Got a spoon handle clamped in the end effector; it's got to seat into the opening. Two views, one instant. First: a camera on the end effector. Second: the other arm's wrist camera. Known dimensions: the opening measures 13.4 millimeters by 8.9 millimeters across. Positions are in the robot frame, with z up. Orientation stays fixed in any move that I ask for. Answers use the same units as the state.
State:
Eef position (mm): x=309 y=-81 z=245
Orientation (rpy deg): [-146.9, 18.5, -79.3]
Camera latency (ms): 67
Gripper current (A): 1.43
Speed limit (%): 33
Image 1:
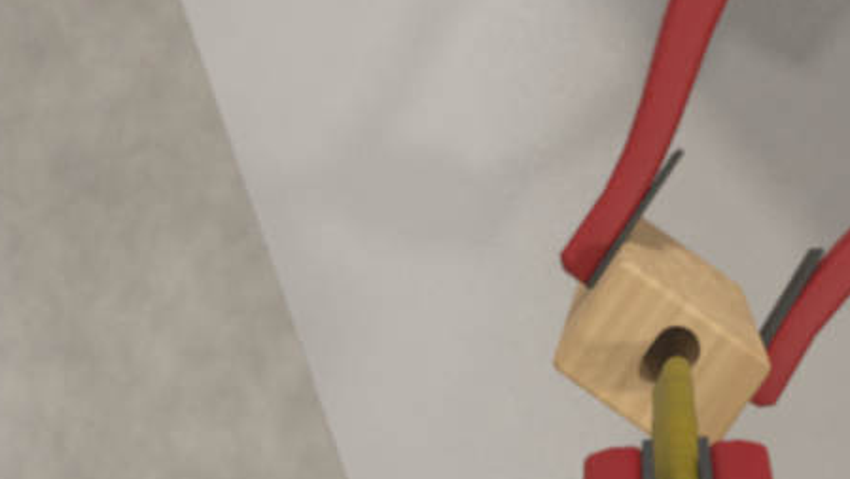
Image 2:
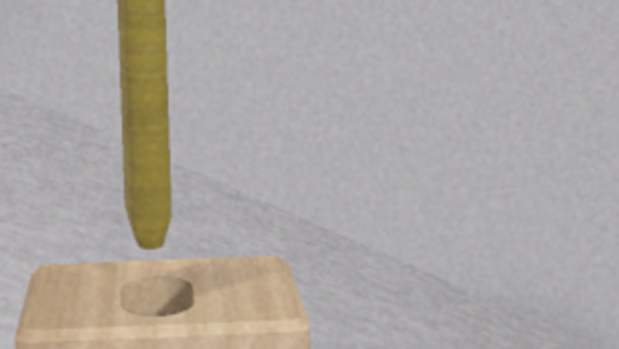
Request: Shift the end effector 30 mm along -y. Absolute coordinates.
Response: x=309 y=-111 z=245
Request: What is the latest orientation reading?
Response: [-146.9, 18.5, -79.3]
